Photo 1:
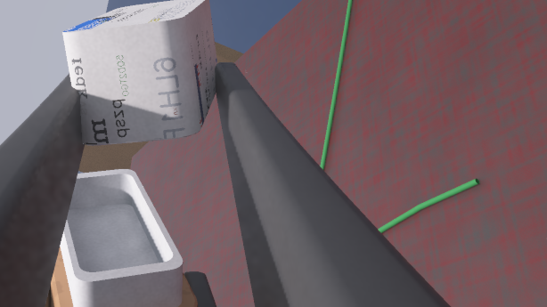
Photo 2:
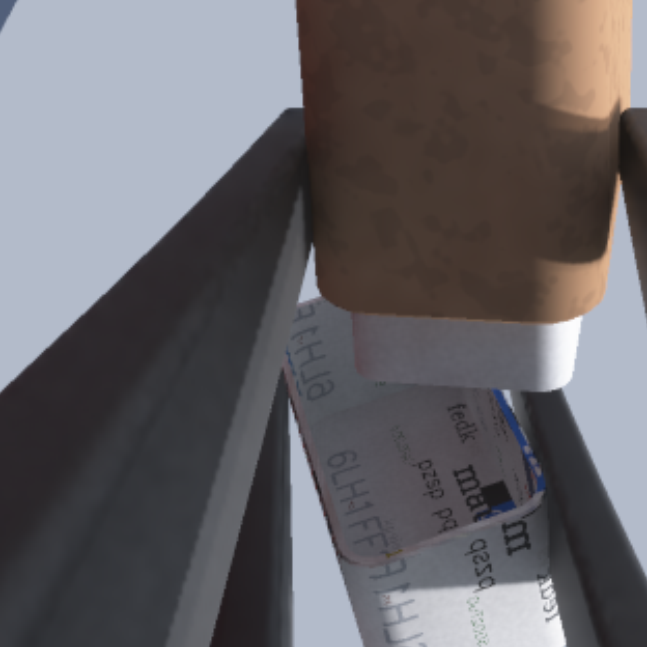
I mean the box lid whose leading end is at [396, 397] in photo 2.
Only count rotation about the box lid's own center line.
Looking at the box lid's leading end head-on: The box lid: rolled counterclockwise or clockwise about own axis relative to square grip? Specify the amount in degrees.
10 degrees counterclockwise
